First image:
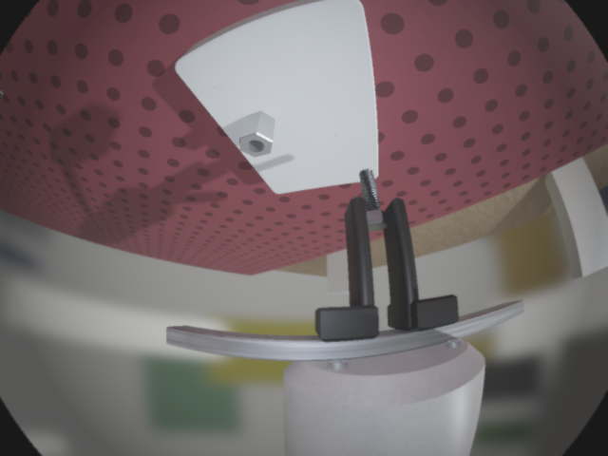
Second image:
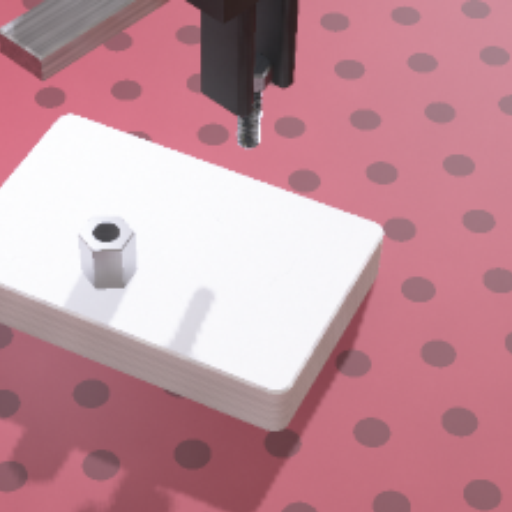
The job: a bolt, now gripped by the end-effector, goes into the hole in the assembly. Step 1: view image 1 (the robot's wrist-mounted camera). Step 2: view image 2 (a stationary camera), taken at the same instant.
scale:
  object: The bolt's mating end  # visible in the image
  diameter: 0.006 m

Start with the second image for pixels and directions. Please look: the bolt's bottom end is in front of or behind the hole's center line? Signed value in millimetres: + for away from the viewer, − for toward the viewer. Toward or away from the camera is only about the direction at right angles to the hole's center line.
24.6
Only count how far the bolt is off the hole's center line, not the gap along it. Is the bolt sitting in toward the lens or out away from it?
out
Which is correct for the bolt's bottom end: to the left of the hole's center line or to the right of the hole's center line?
right
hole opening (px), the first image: (255, 146)
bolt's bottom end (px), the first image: (366, 172)
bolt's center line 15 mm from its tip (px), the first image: (372, 206)
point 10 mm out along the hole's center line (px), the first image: (252, 166)
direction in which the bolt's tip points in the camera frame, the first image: [-0.01, -0.93, 0.38]
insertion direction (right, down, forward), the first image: [0.00, -0.93, 0.38]
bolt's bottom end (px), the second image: (248, 141)
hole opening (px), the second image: (106, 232)
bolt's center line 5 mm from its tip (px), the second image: (248, 125)
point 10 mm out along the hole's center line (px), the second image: (103, 201)
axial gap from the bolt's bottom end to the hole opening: 6.5 mm
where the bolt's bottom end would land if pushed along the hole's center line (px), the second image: (247, 161)
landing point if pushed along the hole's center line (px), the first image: (363, 160)
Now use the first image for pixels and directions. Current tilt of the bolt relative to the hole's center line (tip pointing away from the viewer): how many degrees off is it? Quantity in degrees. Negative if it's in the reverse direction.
0
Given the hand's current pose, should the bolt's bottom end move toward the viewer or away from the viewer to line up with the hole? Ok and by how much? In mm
toward, 10.3 mm
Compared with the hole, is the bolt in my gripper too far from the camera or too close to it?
It's too far from the camera.
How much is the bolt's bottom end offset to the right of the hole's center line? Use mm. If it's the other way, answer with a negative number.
42.3
